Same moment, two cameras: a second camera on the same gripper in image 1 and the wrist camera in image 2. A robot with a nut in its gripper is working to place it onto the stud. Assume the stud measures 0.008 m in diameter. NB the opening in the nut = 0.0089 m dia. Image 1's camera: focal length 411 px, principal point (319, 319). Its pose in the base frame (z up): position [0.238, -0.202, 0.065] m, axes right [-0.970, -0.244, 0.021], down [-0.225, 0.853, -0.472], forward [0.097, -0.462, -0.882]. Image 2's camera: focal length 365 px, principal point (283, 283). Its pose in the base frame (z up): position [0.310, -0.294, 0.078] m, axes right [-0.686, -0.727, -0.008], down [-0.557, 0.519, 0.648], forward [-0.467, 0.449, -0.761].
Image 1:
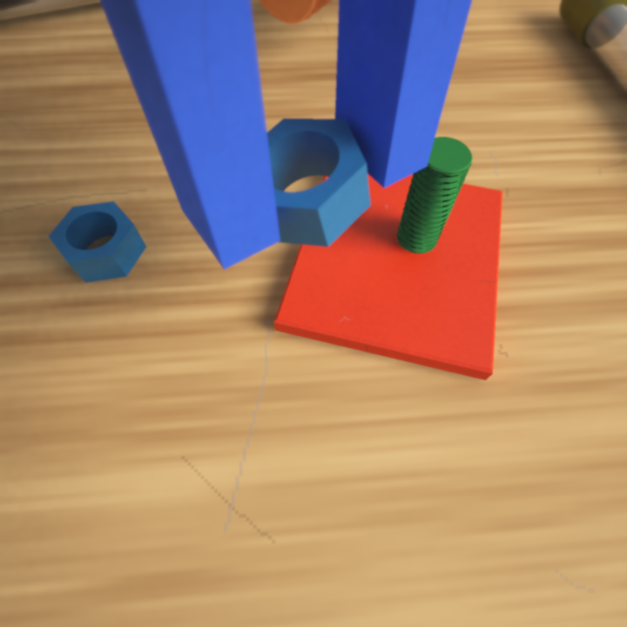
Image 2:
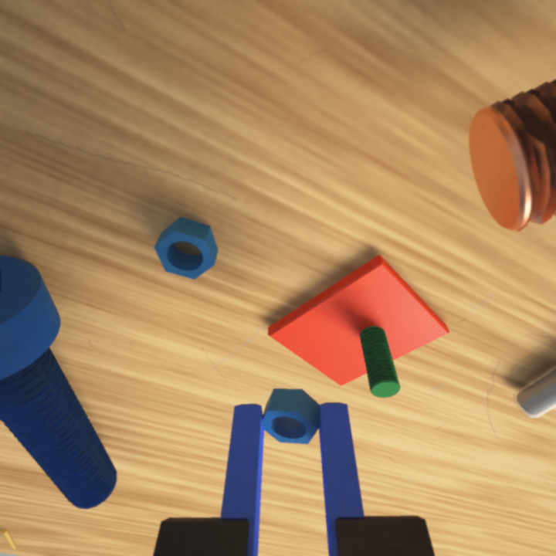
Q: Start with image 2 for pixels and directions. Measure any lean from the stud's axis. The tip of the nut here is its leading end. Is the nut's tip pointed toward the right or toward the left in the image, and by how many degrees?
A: Toward the right, 10.2°
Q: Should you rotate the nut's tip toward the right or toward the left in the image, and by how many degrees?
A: Toward the left, 10.2°
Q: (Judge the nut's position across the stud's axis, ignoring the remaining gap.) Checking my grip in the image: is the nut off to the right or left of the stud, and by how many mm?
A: Left, 24 mm
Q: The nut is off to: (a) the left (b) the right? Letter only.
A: a
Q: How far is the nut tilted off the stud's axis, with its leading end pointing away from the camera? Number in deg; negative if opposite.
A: 6.3
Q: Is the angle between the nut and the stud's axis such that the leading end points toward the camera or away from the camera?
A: away
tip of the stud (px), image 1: (446, 153)
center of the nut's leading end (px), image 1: (311, 202)
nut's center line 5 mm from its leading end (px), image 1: (302, 172)
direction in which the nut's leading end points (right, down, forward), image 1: [0.18, 0.43, 0.88]
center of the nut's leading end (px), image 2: (293, 404)
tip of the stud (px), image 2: (385, 390)
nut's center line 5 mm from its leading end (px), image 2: (289, 421)
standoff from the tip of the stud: 4 mm
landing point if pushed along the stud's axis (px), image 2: (293, 391)
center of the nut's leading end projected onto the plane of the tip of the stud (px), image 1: (311, 223)
